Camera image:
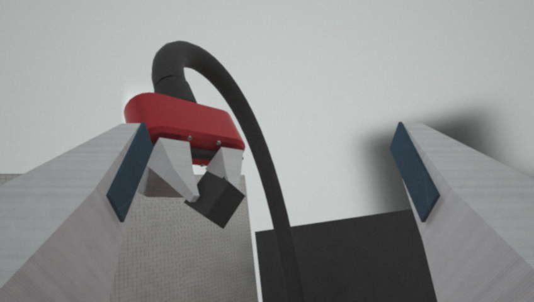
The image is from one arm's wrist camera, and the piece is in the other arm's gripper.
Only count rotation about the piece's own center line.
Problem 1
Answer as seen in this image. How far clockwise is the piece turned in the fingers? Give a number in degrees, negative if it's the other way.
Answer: 28.4
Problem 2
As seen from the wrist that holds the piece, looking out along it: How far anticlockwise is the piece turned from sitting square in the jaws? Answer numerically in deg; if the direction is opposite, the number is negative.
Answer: 28.4
